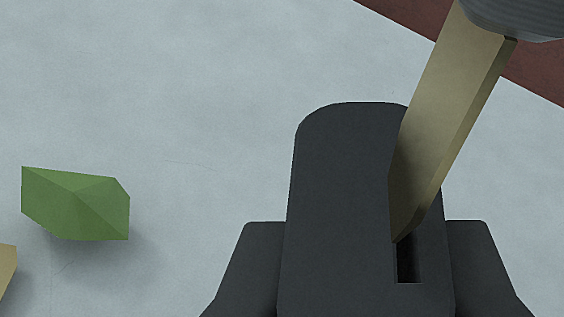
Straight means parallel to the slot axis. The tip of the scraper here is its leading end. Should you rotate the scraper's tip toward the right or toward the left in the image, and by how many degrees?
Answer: Toward the right, 16.6°

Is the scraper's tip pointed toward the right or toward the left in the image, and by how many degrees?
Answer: Toward the left, 16.6°

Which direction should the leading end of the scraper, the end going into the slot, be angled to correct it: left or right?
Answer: right

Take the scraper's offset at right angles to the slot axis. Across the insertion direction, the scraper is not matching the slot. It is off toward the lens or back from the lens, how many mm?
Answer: Toward the lens, 1 mm.

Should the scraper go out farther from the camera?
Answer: Yes

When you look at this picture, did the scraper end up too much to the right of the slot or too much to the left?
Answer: left

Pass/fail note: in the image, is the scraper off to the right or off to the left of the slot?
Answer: Off to the left
